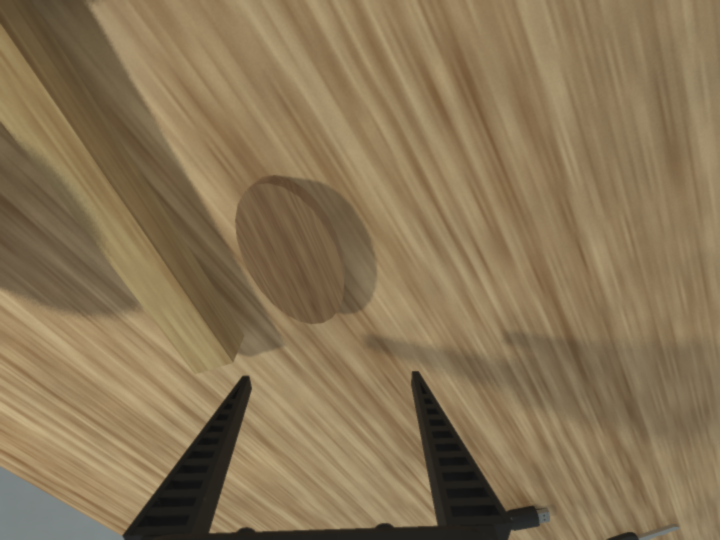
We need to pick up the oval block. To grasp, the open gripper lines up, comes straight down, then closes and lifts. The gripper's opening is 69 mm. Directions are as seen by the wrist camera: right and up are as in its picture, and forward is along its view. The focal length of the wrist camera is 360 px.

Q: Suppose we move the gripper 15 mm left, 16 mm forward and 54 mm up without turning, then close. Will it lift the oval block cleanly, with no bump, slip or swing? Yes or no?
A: Yes
